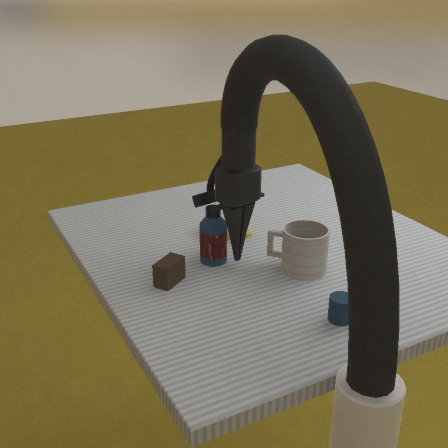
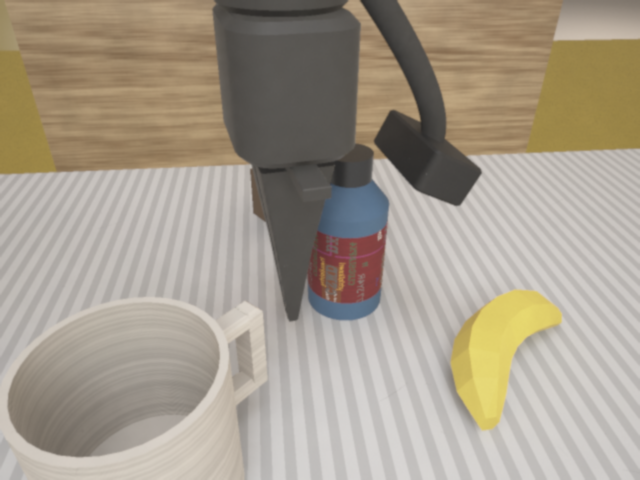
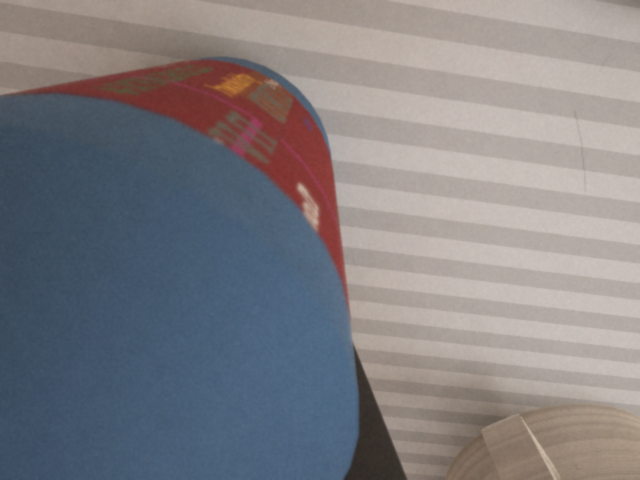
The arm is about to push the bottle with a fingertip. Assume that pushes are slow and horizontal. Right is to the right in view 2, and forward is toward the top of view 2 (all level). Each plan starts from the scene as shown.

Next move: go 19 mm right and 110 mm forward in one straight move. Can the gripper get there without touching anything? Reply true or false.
false

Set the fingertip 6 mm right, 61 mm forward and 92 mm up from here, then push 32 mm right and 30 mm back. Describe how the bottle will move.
It starts to tip over.

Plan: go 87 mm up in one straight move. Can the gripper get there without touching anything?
Yes

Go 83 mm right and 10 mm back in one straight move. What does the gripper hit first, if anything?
The bottle

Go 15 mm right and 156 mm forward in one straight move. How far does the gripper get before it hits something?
About 19 mm
